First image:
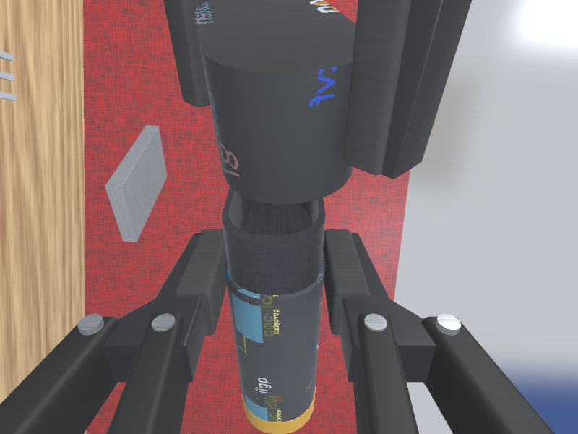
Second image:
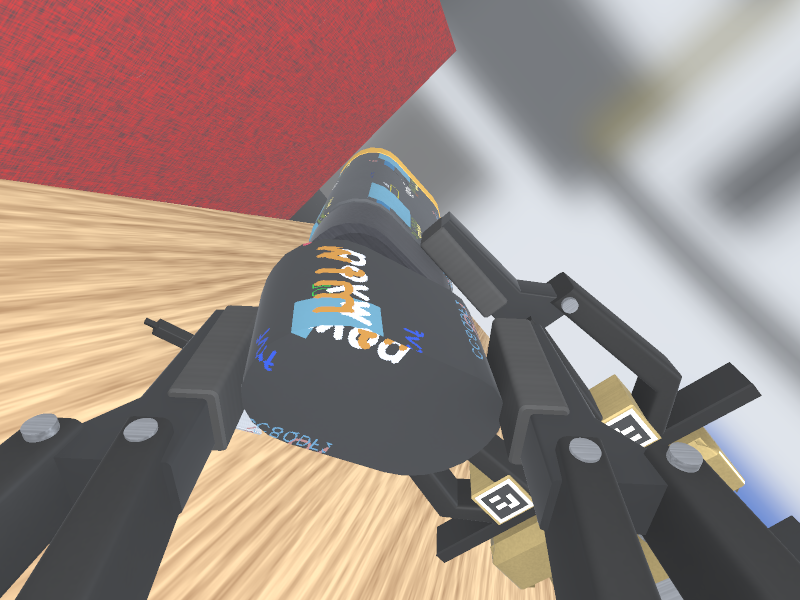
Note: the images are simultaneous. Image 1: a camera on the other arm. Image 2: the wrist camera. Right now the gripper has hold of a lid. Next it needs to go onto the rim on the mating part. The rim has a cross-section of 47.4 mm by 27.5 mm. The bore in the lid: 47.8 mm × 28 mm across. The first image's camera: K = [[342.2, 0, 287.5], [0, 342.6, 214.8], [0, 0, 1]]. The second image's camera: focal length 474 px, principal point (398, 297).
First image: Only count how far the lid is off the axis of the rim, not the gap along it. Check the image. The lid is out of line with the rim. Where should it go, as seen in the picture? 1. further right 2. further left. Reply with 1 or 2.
2
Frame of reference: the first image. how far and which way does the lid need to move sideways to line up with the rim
1.1 mm left
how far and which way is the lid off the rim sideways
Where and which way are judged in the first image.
1.1 mm right
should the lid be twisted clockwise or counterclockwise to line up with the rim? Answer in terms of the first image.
clockwise
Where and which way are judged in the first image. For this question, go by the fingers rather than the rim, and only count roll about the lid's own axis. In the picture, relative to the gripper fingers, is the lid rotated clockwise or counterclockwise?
It's rotated clockwise.
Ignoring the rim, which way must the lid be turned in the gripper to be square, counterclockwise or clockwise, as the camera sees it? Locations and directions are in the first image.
It must be turned counterclockwise in the gripper.
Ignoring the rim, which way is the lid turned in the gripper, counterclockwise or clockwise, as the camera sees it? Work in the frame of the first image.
It's turned clockwise in the gripper.
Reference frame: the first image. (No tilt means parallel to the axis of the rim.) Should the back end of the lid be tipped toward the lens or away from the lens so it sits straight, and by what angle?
Away from the lens, 11°
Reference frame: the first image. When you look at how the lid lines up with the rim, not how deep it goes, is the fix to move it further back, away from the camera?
No
